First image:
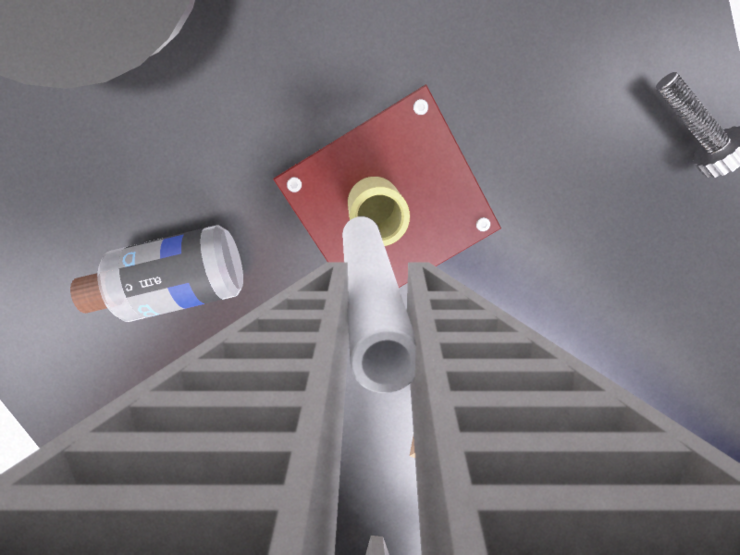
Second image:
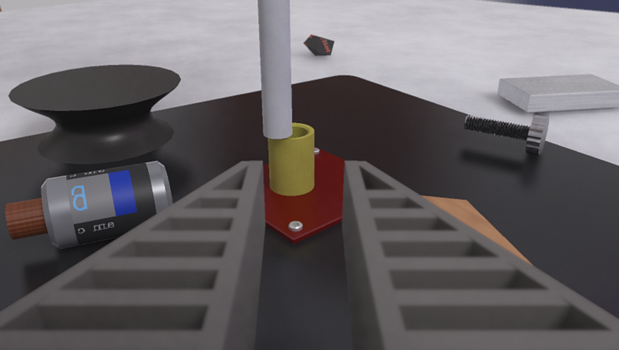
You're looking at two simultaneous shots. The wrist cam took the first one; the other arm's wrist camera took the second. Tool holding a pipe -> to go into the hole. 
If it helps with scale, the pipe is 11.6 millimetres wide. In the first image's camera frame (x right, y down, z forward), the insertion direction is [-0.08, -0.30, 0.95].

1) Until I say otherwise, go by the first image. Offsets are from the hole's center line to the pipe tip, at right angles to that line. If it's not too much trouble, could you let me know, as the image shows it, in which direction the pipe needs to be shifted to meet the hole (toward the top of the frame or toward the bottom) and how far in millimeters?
Toward the top of the frame, 5 mm

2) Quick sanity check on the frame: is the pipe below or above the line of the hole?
Below

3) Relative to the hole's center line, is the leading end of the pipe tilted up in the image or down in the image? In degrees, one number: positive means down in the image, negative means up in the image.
0
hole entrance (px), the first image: [379, 217]
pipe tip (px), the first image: [361, 234]
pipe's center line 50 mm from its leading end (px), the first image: [371, 286]
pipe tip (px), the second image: [277, 133]
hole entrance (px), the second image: [290, 130]
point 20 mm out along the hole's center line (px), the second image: [290, 83]
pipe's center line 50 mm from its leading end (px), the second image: [273, 3]
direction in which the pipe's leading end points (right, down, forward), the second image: [0.01, 0.90, 0.43]
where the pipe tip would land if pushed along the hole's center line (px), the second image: [277, 136]
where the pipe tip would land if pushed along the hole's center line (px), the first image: [360, 233]
